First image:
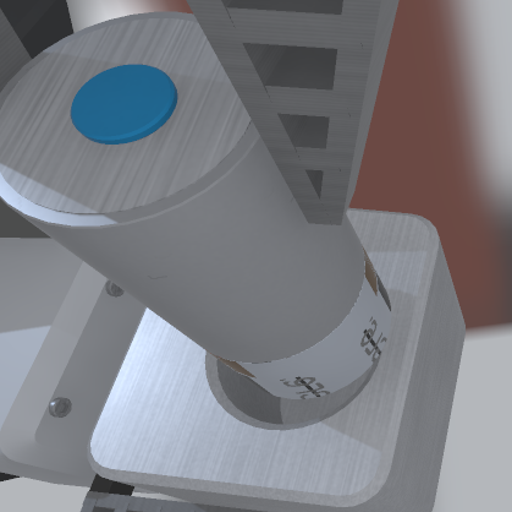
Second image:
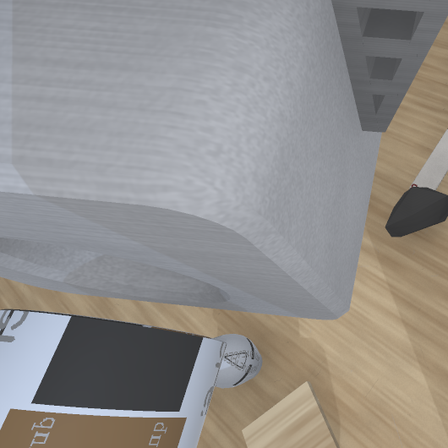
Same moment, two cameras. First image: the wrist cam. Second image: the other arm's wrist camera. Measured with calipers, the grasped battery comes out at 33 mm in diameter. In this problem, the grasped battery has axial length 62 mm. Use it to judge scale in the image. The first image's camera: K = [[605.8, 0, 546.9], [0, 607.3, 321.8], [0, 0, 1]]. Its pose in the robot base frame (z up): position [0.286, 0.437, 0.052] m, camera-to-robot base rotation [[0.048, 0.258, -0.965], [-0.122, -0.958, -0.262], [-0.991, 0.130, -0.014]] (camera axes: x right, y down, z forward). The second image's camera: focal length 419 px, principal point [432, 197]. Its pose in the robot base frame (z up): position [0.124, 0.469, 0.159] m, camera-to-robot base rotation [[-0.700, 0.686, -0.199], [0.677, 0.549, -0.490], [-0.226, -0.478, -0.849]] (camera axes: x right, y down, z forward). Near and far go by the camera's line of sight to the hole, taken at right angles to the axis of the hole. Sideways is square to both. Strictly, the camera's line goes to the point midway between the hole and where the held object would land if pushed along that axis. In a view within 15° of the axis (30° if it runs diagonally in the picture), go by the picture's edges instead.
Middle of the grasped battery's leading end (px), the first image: [312, 323]
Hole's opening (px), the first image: [295, 343]
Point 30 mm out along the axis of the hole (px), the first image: [229, 277]
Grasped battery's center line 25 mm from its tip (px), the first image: [260, 263]
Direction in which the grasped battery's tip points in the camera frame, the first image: [0.00, 0.42, 0.91]
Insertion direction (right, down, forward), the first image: [0.00, 0.42, 0.91]
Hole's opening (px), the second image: [108, 277]
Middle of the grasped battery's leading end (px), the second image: [126, 328]
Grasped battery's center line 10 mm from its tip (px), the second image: [100, 391]
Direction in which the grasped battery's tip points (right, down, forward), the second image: [0.10, -0.90, 0.43]
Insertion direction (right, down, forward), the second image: [0.10, -0.90, 0.43]
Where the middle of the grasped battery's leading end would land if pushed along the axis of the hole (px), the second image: [142, 286]
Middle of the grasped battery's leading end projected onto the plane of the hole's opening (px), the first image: [324, 337]
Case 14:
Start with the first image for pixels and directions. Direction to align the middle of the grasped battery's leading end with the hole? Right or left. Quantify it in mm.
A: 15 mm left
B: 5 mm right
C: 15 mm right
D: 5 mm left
D
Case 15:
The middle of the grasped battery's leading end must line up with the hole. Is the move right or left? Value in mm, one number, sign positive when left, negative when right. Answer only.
+5
